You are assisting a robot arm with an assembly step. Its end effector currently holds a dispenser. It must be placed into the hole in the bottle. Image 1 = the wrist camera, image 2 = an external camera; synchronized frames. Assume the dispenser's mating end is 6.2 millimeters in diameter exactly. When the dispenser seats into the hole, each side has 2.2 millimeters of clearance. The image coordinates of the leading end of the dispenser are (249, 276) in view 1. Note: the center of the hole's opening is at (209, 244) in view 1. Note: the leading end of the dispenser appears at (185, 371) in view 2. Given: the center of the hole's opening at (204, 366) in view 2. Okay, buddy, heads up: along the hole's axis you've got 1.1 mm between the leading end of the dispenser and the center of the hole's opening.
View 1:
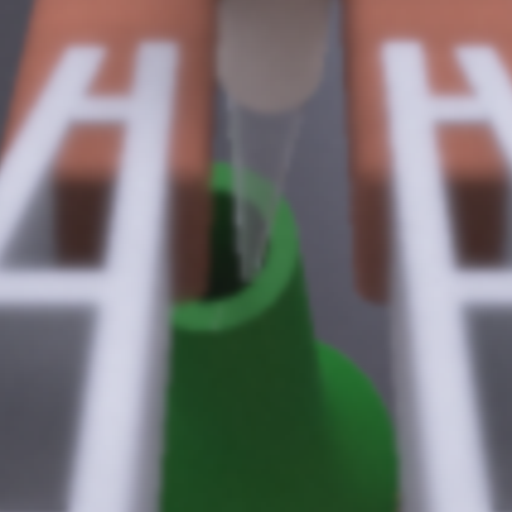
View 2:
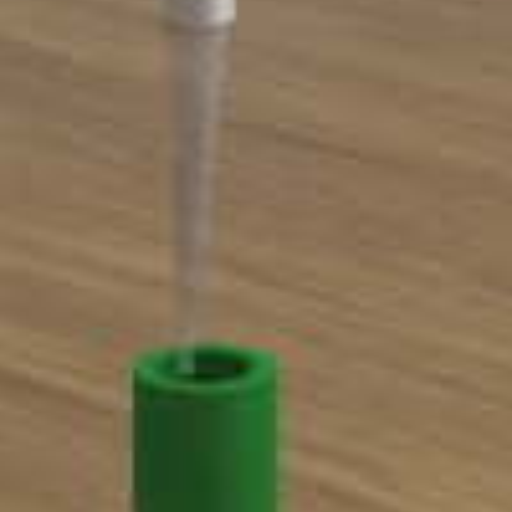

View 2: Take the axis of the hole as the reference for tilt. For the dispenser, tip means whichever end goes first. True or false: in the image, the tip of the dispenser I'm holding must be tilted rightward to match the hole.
True
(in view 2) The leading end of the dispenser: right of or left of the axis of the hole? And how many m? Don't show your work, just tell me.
left, 0.002 m
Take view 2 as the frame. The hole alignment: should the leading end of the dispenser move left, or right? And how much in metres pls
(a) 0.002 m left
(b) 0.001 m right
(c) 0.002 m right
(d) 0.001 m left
c
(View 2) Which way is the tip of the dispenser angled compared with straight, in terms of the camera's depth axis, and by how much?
Away from the camera, 7°
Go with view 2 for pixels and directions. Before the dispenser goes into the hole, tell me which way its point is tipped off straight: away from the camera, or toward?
Away
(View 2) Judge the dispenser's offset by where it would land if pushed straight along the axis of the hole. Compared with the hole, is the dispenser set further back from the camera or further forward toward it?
Further forward
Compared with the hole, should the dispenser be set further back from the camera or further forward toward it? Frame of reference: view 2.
Further back
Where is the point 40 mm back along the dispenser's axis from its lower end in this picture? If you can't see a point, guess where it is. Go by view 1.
(269, 64)
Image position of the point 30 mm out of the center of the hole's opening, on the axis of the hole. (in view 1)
(168, 91)
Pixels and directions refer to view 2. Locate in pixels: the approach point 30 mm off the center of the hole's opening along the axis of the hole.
(201, 94)
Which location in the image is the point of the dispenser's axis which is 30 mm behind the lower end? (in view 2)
(192, 107)
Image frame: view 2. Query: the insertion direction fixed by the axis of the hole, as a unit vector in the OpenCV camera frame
[0.01, 0.96, 0.27]
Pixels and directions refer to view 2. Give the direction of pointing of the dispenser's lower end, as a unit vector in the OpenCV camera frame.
[-0.02, 0.92, 0.38]
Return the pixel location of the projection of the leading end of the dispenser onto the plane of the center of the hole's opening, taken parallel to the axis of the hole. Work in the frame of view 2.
(185, 381)
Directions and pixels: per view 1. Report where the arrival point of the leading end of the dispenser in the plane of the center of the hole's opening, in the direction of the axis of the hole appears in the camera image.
(250, 281)
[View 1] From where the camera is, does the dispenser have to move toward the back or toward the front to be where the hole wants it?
back
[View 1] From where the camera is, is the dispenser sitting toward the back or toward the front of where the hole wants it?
front
